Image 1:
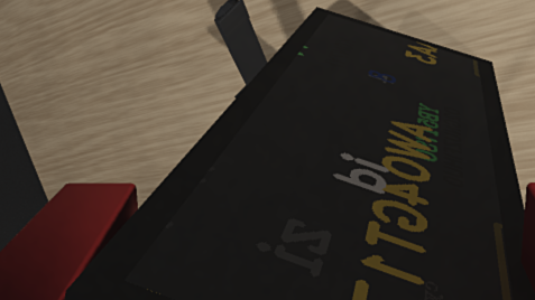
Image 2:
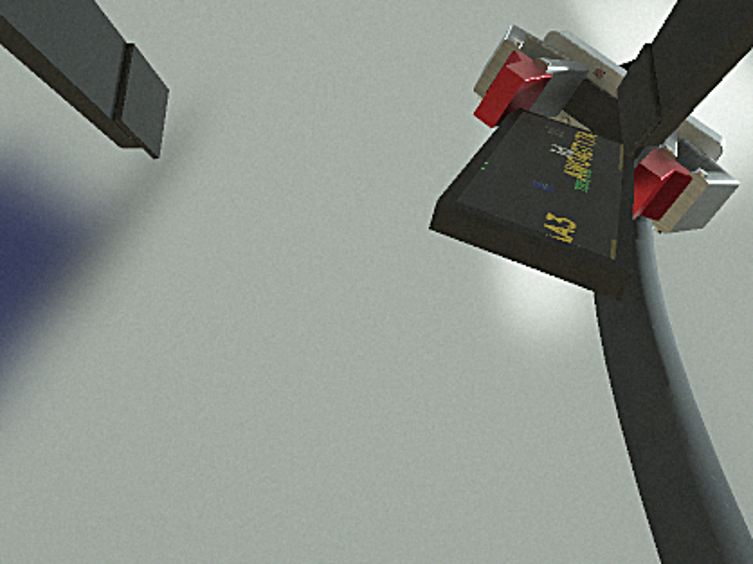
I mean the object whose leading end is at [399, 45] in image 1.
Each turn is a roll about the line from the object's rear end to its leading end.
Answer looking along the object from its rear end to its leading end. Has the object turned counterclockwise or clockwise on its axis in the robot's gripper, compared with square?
clockwise
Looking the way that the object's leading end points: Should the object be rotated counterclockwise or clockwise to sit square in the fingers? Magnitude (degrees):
16 degrees counterclockwise
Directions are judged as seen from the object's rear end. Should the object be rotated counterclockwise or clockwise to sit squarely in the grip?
counterclockwise
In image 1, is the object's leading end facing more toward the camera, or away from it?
away
